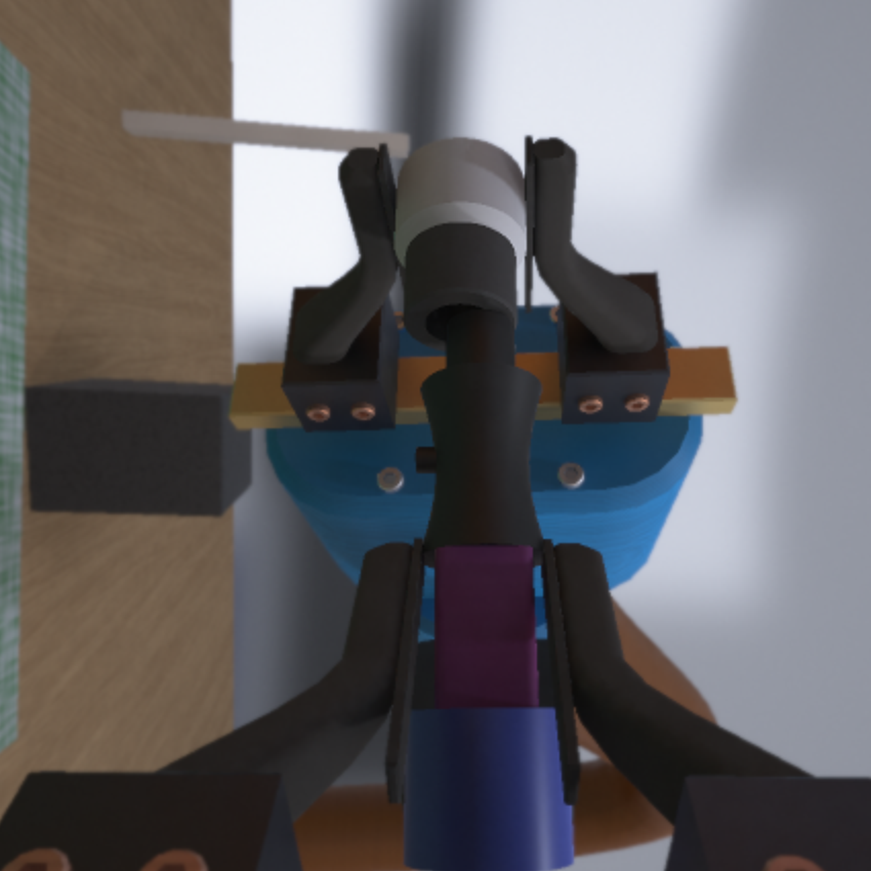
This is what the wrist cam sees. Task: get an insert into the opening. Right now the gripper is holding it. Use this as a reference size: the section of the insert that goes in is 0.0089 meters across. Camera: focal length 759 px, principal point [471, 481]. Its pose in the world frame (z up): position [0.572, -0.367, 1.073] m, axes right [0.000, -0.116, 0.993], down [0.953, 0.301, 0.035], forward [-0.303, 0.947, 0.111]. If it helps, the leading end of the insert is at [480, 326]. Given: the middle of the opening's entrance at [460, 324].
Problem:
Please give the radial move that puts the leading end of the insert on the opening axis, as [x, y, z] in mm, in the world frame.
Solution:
[0.0, 0.4, -2.6]
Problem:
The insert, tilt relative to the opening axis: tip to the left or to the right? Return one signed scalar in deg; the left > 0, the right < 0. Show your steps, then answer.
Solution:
Tip at [480, 326]
50 mm back along its center line: [486, 730]
If it were straight, that would be at [482, 729]
The difference has a component of 4.2 px to the right
At about 9.3 px/mm, that's 4.2 / 9.3 = 0.5 mm
Its tail end leans asin(0.5 / 50) = 1° that way, so its tip points to the left
So: 1
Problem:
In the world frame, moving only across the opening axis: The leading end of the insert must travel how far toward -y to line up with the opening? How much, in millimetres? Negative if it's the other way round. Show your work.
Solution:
Move to the right ≈ -2.6 mm, along [0.00, -0.12, 0.99]
Move away from the viewer ≈ 0.1 mm, along [0.07, 0.99, 0.11]
y: -2.6 × -0.12 + 0.1 × 0.99 = 0.4 mm
So: -0.4
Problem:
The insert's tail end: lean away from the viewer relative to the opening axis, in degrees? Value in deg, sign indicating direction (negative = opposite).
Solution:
3
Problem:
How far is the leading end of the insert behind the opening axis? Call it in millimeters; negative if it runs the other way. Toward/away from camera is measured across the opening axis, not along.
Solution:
-0.1
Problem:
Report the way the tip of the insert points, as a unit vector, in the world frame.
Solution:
[-1.00, 0.02, -0.01]
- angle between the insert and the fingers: 39 deg
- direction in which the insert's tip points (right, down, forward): [-0.01, -0.95, 0.32]
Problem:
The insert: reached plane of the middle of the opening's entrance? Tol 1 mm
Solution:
yes
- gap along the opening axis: 0.3 mm
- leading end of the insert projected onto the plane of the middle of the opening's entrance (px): [480, 324]
